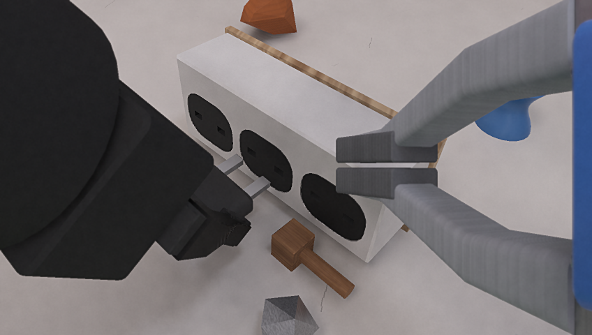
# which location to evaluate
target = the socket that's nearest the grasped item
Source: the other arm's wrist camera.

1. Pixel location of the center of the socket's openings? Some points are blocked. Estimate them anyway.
[264, 161]
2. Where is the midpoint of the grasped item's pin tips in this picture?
[253, 169]
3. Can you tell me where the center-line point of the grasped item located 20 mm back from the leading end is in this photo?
[226, 188]
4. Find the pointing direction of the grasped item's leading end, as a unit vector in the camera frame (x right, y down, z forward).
[0.69, -0.50, 0.52]
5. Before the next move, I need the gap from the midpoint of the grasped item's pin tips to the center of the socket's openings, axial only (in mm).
9
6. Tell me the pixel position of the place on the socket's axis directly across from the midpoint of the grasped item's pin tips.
[253, 169]
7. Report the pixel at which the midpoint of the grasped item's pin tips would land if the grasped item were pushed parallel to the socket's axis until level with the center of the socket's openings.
[264, 161]
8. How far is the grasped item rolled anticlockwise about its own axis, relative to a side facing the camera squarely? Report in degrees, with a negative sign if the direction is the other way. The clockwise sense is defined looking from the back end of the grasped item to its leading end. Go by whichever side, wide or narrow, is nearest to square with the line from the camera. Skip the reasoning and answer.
31
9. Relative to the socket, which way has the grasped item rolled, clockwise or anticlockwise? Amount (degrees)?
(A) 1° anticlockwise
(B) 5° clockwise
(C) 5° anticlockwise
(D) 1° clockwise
B
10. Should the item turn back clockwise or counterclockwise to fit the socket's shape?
counterclockwise
